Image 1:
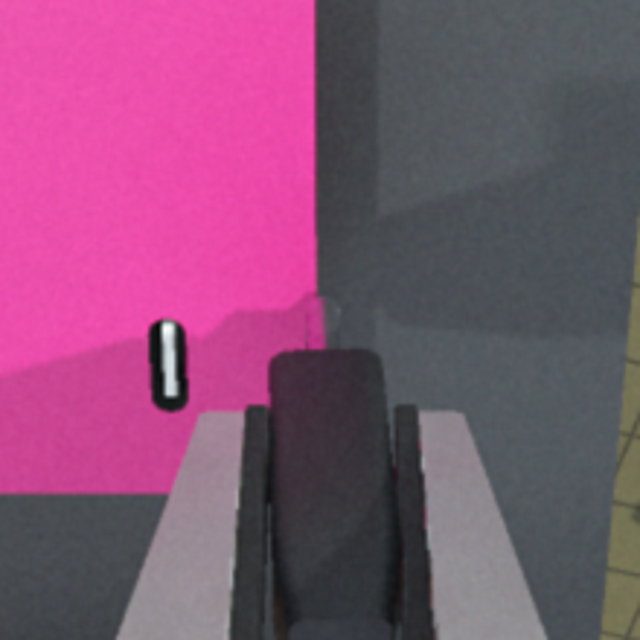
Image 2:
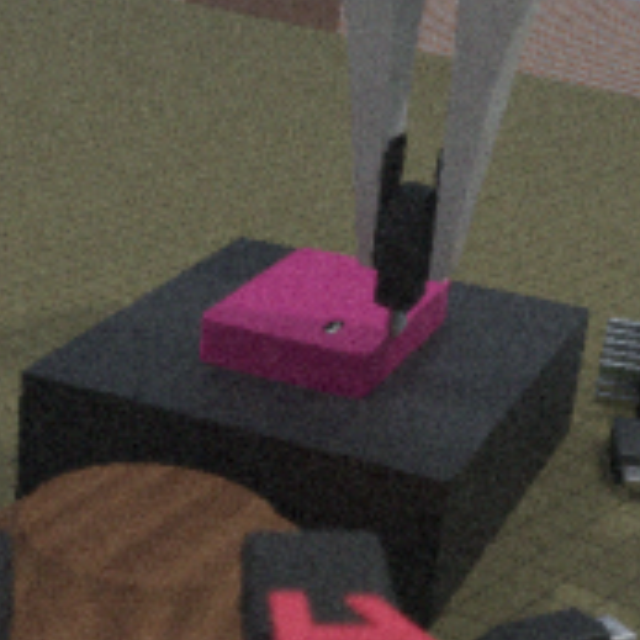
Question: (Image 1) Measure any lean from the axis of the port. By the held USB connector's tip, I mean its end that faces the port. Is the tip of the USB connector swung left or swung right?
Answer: It's swung left.
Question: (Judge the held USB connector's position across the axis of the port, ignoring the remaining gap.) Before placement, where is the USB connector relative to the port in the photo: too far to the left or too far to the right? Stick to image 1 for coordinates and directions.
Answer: It's too far to the right.
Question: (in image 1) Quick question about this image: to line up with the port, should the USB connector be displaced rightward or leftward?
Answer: It should be displaced leftward.
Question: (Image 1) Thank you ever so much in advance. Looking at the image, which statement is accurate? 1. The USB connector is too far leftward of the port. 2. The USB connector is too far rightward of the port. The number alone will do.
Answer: 2
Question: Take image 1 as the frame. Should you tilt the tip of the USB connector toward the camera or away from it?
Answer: away
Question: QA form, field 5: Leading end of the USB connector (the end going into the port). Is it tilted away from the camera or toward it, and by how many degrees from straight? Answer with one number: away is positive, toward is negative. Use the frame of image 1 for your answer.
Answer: -6°
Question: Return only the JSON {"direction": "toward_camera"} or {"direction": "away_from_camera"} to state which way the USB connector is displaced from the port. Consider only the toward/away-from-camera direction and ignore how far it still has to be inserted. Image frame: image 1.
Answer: {"direction": "toward_camera"}
